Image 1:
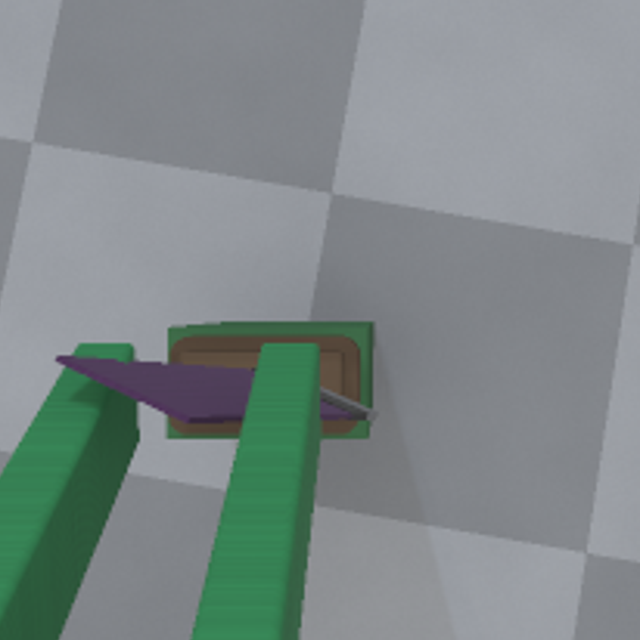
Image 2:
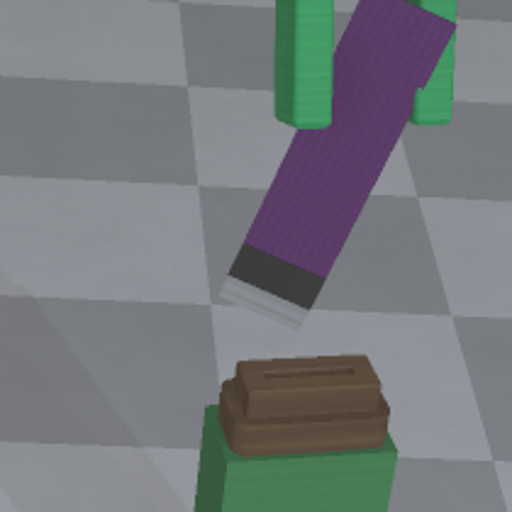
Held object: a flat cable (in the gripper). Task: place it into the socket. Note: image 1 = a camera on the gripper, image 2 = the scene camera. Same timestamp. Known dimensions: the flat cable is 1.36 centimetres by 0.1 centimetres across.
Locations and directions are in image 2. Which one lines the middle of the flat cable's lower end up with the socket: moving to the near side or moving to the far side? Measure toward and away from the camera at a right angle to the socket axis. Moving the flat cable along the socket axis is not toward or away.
far side

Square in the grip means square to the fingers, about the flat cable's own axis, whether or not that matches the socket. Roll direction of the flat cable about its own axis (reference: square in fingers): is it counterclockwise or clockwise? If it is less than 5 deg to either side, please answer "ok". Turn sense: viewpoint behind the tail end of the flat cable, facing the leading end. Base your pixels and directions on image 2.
clockwise

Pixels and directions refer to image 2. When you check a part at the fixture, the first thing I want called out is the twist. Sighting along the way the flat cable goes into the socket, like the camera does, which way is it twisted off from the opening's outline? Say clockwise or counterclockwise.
clockwise

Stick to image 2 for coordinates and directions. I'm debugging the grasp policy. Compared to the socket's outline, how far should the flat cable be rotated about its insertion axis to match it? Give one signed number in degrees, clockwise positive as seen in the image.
-22.0°
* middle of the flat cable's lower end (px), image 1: (328, 394)
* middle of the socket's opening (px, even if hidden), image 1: (260, 387)
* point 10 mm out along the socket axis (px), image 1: (252, 392)
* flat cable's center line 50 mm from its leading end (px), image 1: (142, 389)
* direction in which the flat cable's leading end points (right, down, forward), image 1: [0.28, 0.18, 0.94]
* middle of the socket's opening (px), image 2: (309, 372)
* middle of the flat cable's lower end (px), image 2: (259, 312)
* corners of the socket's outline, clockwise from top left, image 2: (264, 371), (350, 366), (353, 372), (266, 377)
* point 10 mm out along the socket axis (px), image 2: (316, 318)
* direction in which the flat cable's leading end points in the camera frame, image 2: [-0.37, 0.74, 0.57]
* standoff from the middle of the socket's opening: 11.6 mm
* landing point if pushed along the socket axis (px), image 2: (251, 374)
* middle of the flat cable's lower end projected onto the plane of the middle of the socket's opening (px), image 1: (332, 388)
